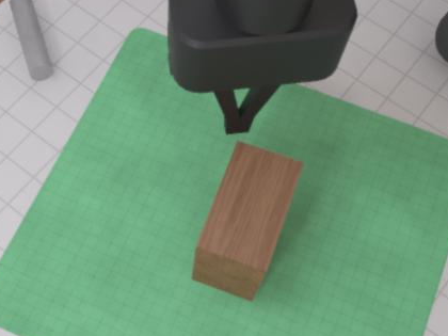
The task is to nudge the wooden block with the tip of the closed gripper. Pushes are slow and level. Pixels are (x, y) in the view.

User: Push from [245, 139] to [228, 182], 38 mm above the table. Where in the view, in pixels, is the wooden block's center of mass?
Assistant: [245, 223]

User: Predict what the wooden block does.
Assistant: It slides, and turns counterclockwise by about 10° (seen from above).
